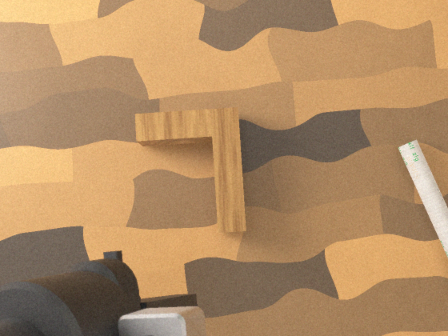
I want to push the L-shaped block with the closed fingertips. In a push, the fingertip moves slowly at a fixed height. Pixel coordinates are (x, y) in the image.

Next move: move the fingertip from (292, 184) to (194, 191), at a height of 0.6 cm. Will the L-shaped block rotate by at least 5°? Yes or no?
Yes
